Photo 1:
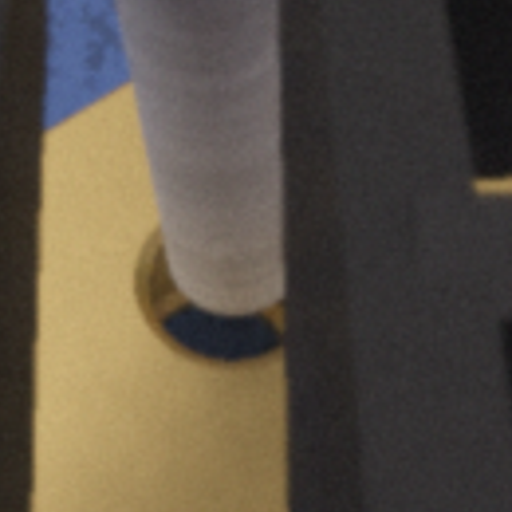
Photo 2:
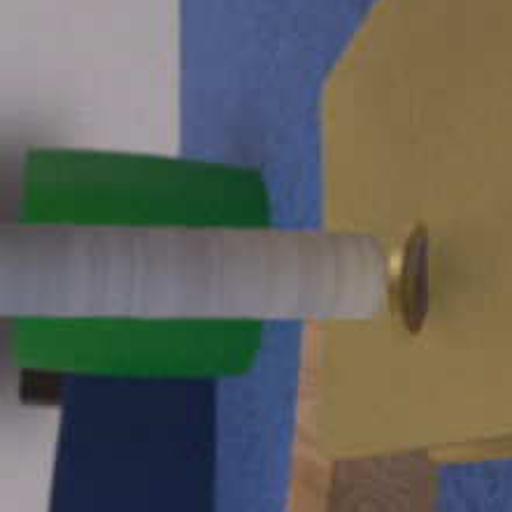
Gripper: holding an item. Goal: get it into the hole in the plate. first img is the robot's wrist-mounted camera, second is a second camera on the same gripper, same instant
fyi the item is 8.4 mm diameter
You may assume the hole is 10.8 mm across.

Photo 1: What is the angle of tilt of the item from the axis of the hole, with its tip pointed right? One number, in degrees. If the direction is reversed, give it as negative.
7
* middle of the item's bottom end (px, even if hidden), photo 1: (236, 257)
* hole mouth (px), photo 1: (231, 281)
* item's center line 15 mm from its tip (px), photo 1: (222, 150)
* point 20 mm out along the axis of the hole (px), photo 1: (254, 142)
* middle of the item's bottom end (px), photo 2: (372, 275)
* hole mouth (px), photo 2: (409, 278)
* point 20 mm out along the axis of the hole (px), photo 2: (215, 264)
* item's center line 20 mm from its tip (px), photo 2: (177, 272)
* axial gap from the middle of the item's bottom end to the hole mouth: 4.0 mm
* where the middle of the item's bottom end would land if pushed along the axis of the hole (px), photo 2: (409, 278)
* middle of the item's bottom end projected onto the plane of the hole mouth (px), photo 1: (231, 281)
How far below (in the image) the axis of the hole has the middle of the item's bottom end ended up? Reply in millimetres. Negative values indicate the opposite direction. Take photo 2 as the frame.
0.0
